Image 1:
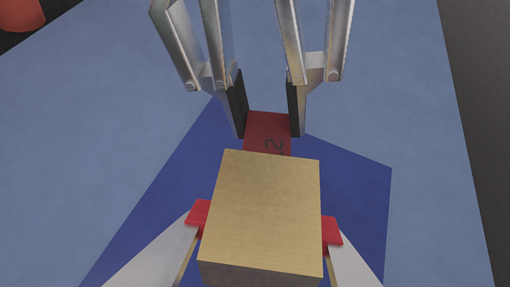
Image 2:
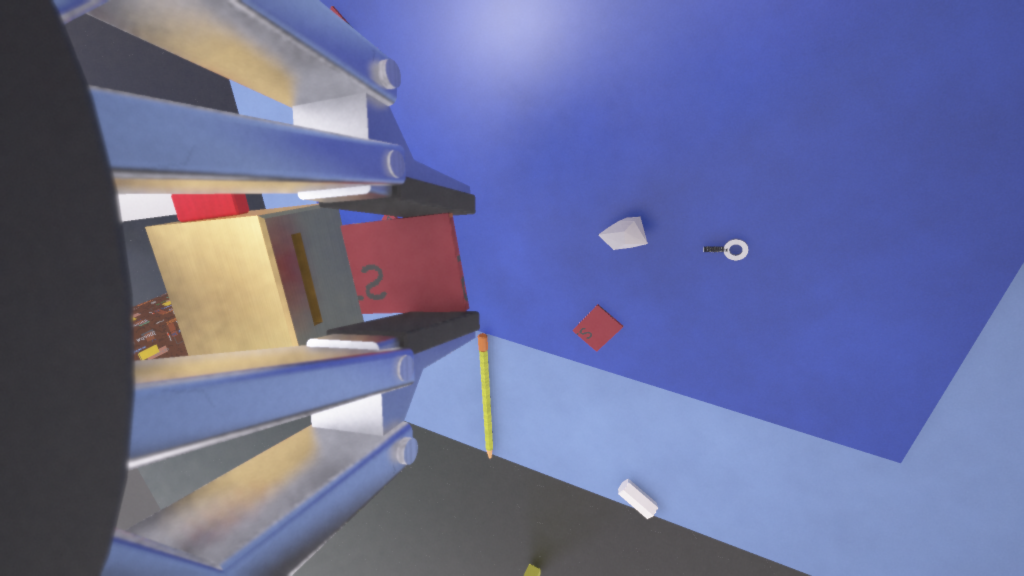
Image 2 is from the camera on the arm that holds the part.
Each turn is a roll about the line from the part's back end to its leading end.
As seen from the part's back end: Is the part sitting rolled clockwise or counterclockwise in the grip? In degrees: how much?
counterclockwise, 13°

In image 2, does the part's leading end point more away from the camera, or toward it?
away
